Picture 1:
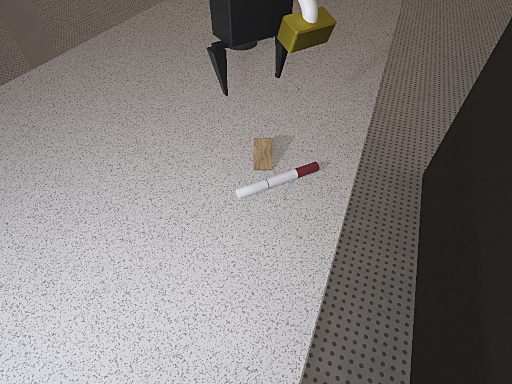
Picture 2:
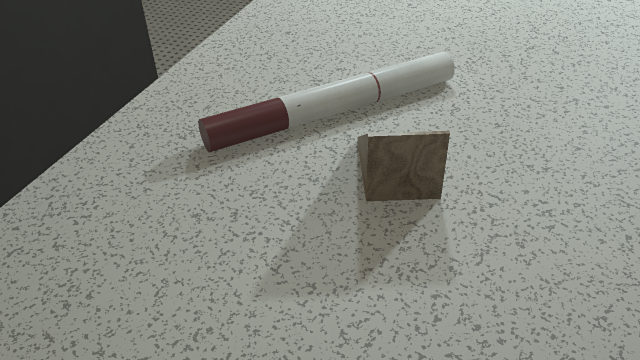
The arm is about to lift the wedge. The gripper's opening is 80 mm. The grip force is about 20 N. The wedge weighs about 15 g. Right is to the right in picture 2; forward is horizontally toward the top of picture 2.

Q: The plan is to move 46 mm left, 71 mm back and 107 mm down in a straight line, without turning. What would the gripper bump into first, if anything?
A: Nothing
